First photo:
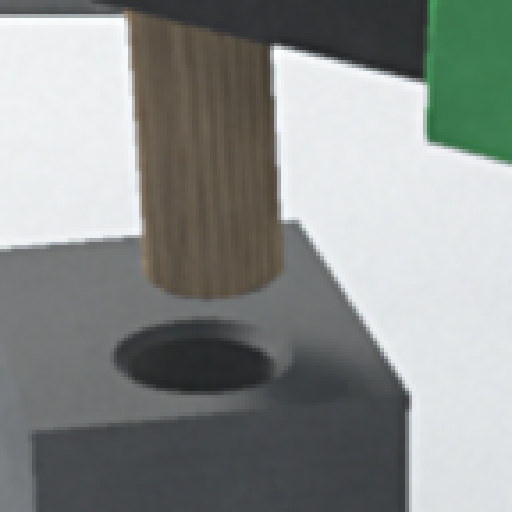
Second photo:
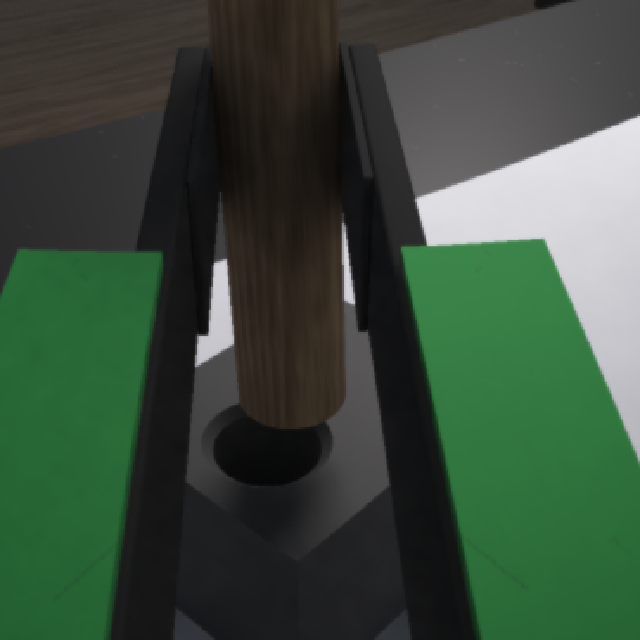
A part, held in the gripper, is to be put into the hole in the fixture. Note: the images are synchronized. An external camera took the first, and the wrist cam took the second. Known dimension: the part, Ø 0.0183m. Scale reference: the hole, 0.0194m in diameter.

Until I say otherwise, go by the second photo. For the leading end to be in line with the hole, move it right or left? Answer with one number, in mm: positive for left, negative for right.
5
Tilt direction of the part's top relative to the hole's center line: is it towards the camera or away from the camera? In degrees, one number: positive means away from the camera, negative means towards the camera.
2
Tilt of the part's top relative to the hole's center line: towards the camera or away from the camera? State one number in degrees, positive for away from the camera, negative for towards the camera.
2
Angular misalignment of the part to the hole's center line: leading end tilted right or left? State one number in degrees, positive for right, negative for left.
1
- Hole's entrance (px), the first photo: (201, 355)
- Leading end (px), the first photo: (214, 273)
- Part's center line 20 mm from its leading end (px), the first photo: (205, 129)
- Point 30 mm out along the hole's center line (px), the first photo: (196, 139)
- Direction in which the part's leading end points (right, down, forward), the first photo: [0.10, 0.93, 0.36]
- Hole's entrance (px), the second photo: (267, 441)
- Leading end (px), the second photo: (292, 398)
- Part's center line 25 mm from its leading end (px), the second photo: (286, 279)
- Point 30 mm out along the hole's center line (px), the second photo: (261, 309)
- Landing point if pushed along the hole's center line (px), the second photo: (293, 437)
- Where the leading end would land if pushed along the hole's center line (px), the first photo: (215, 341)
